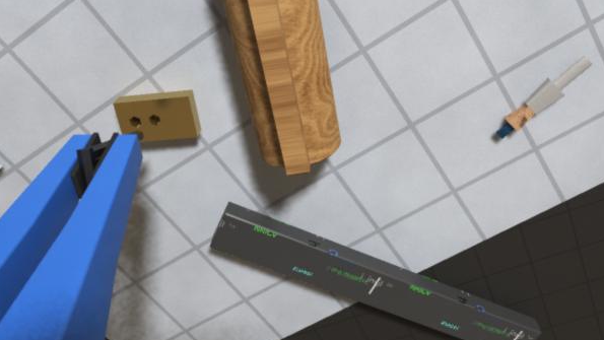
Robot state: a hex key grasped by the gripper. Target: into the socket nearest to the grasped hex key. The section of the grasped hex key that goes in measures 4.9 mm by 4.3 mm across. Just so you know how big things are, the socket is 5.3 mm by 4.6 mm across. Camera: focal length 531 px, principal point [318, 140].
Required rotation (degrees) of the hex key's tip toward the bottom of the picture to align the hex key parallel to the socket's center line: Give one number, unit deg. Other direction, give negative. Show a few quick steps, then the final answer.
Tip at [138, 136]
30 mm back along its center line: [106, 148]
If it were straight, that would be at [112, 173]
The difference has a component of 23.2 px toward the top of the picture
At about 2.56 px/mm, that's 23.2 / 2.56 = 9.1 mm
Its back end leans asin(9.1 / 30) = 18° that way, so its tip points toward the bottom of the picture
=> -18
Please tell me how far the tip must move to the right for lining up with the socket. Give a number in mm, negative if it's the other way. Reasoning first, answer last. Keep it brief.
Tip at [138, 136], socket at [154, 120]
Gap along the axis ≈ 16.7 mm
Pushed straight in, it lands at [150, 119]
Its miss has a component of 3.9 px to the left
Scale that way ≈ 2.31 px/mm
Offset = 3.9 / 2.31 = 1.7 mm
=> 1.7
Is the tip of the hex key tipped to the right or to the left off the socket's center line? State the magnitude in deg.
2 deg right
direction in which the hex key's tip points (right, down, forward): [0.04, -0.15, 0.99]
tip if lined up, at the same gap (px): [143, 137]
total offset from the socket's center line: 1.7 mm
